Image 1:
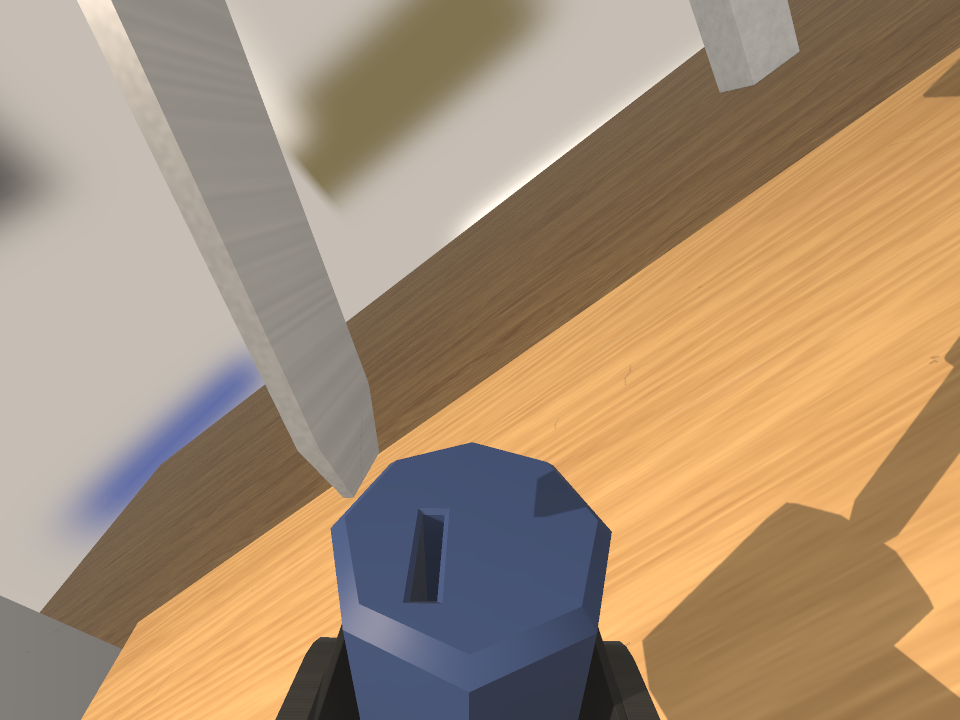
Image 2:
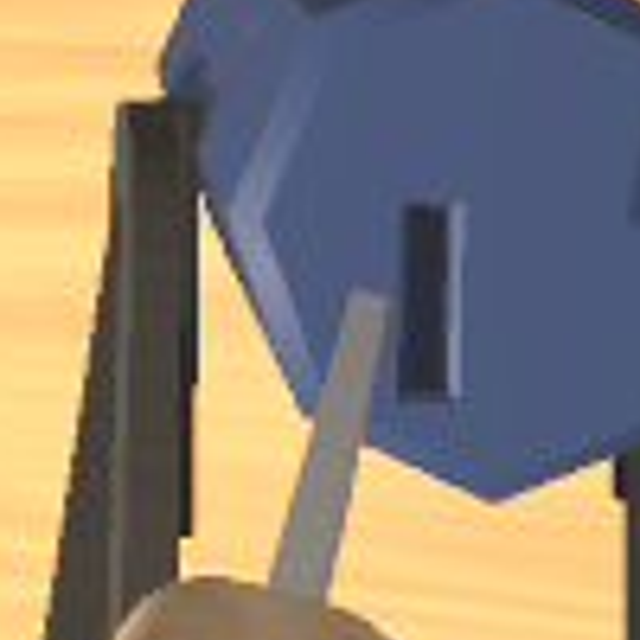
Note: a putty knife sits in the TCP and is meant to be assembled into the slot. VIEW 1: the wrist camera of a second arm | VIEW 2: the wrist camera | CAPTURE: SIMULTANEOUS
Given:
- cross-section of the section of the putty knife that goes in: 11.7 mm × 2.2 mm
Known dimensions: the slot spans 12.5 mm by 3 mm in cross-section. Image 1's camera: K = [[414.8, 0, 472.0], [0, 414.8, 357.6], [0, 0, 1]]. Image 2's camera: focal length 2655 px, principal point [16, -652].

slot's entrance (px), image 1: [428, 549]
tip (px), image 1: [362, 473]
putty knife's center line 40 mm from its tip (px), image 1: [181, 44]
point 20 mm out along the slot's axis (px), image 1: [422, 413]
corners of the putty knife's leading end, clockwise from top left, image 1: [370, 453], [379, 452], [353, 497], [344, 498]
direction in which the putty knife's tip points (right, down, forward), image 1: [0.22, 0.89, 0.40]
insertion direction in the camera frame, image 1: [-0.01, 0.91, 0.42]
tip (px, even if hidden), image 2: [361, 355]
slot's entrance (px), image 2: [430, 300]
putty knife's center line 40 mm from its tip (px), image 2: [308, 563]
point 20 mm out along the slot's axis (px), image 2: [493, 388]
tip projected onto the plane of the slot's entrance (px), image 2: [331, 303]
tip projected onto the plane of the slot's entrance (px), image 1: [372, 551]

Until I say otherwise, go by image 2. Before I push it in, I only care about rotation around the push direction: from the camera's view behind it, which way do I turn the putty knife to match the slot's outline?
Counterclockwise

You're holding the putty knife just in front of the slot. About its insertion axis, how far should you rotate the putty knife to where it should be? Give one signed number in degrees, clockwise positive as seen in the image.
-9°

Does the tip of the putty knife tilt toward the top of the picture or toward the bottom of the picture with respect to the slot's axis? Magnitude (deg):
down, 1°

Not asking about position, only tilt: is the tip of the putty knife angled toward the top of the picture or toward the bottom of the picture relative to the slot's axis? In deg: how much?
down, 1°

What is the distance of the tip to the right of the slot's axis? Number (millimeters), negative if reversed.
-6.9

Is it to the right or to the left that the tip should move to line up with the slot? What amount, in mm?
right, 6.9 mm

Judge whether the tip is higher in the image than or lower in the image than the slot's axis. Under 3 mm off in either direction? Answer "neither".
neither

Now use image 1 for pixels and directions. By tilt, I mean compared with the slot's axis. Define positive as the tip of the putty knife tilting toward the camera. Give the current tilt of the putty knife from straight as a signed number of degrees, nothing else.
4

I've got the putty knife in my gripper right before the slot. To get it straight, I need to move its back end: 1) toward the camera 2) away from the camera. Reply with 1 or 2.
1
